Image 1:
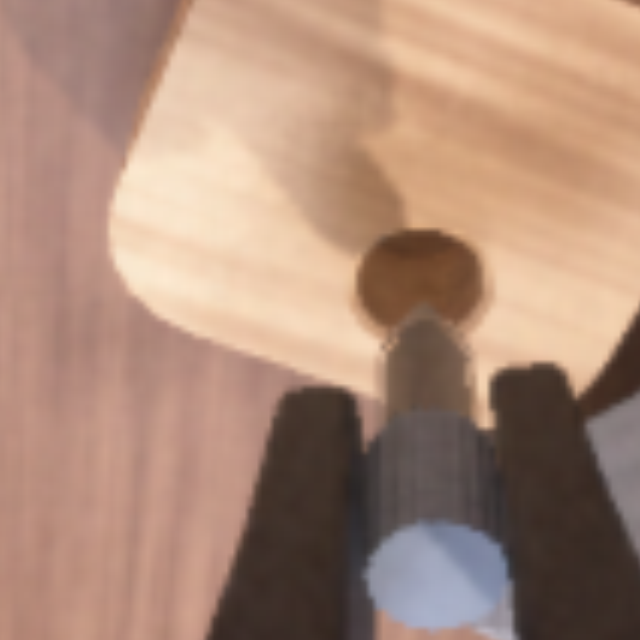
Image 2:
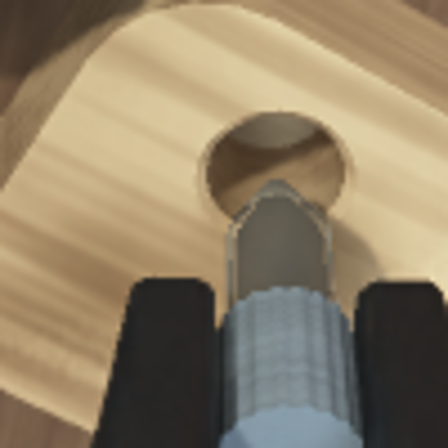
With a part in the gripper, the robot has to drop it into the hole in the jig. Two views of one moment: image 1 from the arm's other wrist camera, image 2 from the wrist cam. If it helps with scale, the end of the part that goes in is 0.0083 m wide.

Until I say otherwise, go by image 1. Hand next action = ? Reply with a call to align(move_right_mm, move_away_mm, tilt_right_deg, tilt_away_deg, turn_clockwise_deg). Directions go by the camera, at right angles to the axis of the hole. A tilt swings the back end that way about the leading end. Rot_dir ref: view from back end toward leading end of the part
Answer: align(-0.2, -0.9, 0, 0, 0)
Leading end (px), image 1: [423, 312]
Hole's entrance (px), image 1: [420, 288]
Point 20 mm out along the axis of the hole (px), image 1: [427, 421]
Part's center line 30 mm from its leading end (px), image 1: [435, 534]
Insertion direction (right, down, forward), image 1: [0.00, -0.49, 0.87]
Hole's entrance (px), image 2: [276, 180]
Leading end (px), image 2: [276, 188]
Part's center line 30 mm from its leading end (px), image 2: [288, 421]
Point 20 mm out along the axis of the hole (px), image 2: [283, 322]
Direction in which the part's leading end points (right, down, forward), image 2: [0.00, -0.49, 0.87]
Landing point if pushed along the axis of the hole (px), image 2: [275, 171]
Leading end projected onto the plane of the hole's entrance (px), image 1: [422, 296]
